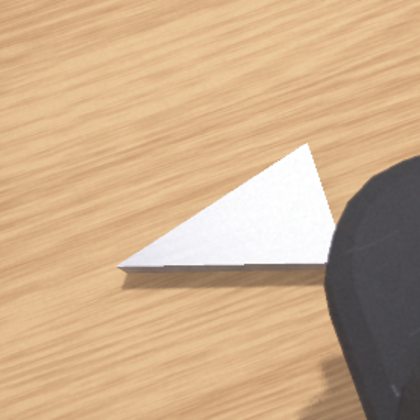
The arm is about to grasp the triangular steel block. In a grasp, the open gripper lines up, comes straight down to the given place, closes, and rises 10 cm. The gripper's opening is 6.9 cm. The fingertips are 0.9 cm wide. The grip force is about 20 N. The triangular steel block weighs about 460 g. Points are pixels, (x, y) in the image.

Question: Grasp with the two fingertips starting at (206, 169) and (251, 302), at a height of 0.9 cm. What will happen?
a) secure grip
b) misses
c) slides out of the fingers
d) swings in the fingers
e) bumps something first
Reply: a
